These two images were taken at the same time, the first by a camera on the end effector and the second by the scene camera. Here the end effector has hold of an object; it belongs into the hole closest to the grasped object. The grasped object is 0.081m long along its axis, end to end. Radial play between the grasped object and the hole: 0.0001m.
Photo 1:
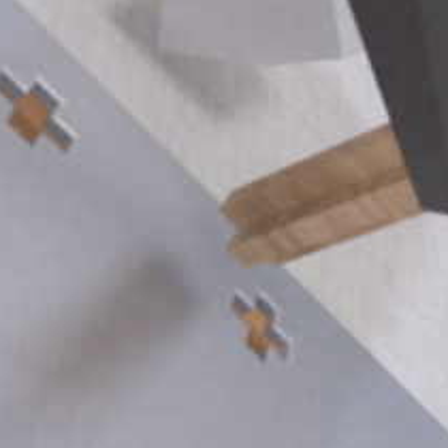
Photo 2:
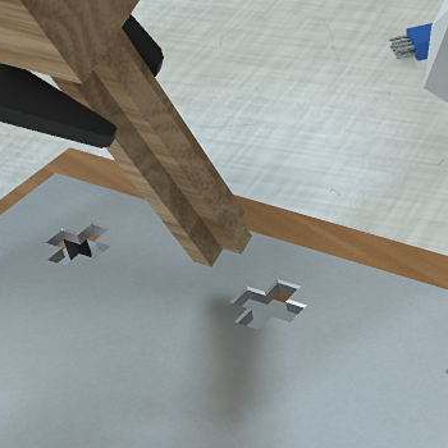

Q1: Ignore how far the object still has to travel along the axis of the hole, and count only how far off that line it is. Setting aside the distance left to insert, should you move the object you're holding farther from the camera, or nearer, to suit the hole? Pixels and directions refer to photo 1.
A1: Farther

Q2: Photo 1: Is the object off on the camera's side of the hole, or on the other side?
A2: the camera's side

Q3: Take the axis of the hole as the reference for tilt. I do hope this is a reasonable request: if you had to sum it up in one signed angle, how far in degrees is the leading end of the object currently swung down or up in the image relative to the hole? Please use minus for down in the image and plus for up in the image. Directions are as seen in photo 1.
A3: +8°

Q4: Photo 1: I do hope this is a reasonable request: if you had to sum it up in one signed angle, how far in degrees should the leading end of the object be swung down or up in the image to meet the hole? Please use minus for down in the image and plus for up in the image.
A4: -8°

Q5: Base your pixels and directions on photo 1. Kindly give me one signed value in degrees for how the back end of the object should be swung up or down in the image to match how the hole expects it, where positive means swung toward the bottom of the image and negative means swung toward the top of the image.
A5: -8°

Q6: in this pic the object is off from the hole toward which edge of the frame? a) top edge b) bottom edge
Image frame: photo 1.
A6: a

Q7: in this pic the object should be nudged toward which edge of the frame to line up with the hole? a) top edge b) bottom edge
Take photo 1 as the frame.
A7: b

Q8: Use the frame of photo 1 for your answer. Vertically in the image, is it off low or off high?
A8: High

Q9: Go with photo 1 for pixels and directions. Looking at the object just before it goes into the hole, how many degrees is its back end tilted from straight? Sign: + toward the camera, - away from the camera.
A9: +19°

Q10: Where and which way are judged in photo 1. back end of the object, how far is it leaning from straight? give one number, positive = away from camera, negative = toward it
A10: -19°
